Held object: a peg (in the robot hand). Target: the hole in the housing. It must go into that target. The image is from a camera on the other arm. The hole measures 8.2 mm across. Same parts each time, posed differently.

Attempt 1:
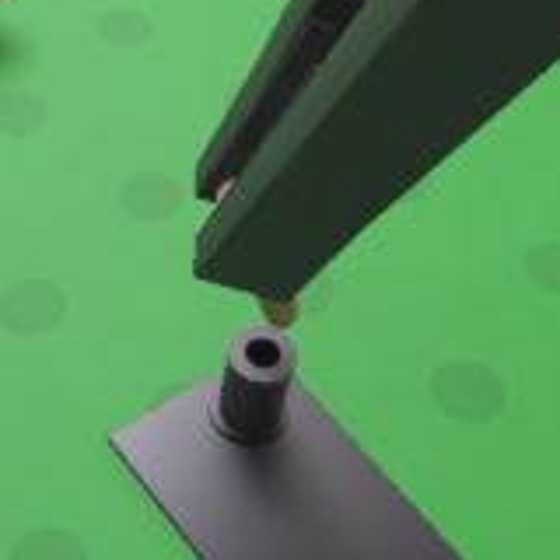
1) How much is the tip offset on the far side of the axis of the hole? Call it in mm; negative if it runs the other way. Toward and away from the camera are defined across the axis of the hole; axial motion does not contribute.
5
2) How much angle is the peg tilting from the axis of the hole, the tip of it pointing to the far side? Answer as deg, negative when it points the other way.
15.0
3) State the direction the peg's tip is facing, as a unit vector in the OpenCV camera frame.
[0.29, 0.36, 0.89]
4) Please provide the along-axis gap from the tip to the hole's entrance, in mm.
7 mm

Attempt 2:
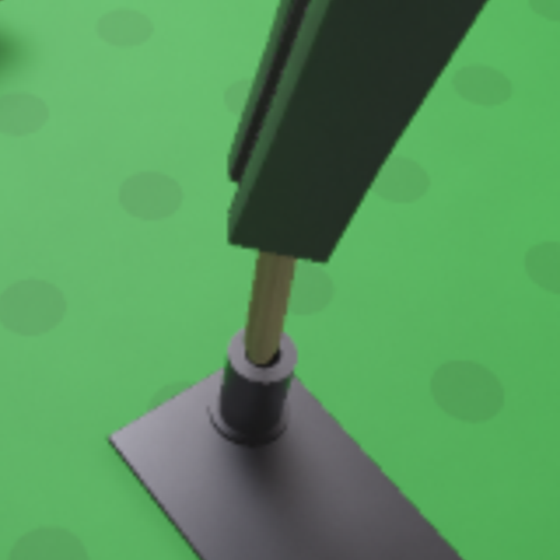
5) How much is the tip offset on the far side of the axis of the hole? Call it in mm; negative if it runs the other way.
-4
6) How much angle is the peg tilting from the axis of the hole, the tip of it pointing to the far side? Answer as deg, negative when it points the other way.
-8.7
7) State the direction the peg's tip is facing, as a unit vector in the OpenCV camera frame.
[-0.02, 0.66, 0.75]
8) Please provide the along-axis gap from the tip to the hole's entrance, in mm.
4 mm

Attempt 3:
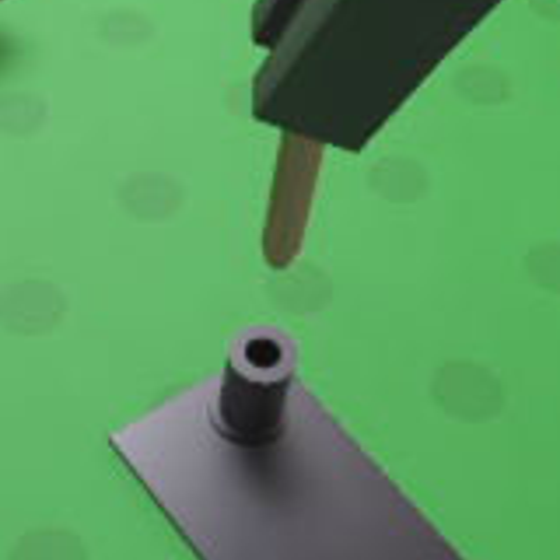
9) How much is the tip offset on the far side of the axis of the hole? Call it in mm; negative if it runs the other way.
-2
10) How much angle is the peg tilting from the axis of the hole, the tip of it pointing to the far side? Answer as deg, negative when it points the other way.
-5.3
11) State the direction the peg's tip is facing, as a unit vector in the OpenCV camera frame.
[-0.02, 0.61, 0.79]
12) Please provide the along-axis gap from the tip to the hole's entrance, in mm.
34 mm

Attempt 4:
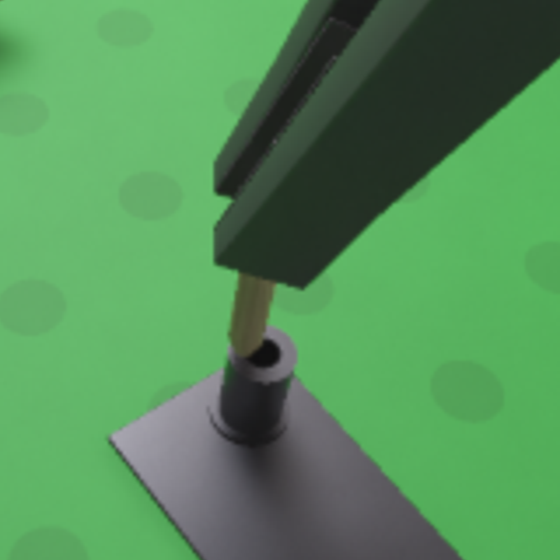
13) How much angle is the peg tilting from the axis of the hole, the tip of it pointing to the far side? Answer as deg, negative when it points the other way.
0.0
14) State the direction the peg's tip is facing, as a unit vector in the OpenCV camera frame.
[-0.01, 0.54, 0.84]
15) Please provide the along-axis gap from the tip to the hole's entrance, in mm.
1 mm

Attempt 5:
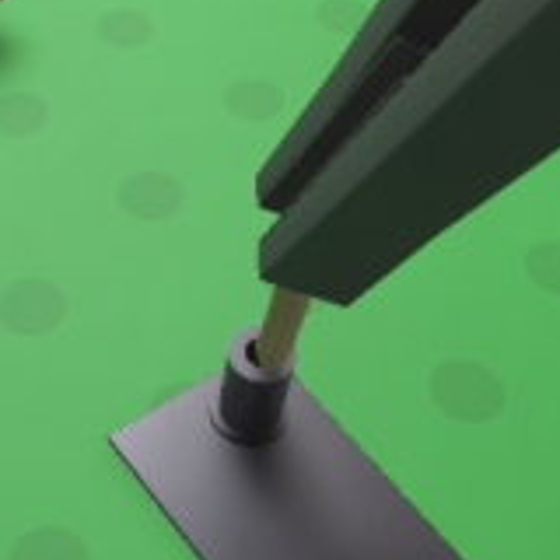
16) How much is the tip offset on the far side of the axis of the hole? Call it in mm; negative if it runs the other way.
-3
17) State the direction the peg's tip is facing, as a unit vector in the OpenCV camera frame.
[-0.06, 0.53, 0.84]
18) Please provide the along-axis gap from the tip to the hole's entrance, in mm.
2 mm
